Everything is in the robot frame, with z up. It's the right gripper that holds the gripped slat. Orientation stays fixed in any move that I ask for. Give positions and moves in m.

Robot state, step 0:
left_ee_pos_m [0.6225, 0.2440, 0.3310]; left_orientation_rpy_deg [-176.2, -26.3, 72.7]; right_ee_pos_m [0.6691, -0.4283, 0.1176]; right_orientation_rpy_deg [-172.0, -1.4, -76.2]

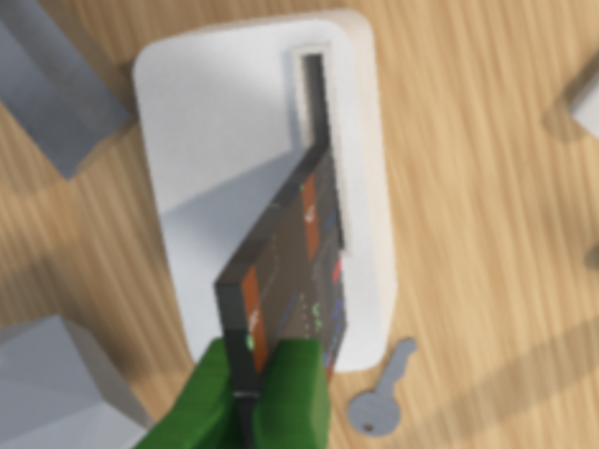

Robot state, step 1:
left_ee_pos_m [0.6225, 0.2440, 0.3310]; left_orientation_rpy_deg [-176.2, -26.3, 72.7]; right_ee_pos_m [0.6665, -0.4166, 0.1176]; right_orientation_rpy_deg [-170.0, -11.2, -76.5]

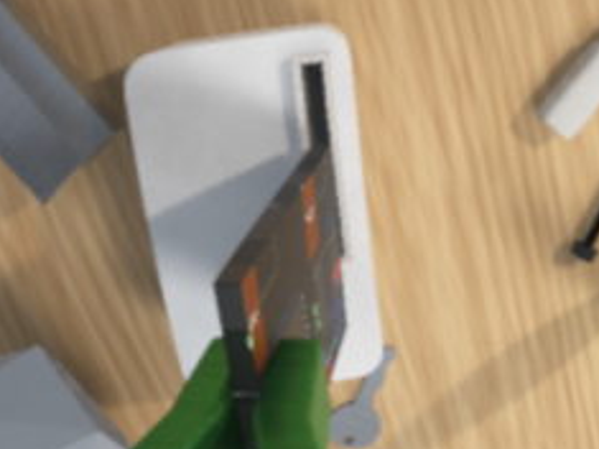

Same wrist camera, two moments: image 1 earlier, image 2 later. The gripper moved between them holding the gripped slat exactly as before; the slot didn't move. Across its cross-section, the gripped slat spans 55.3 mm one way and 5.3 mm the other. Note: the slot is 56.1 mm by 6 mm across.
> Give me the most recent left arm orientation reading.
[-176.2, -26.3, 72.7]
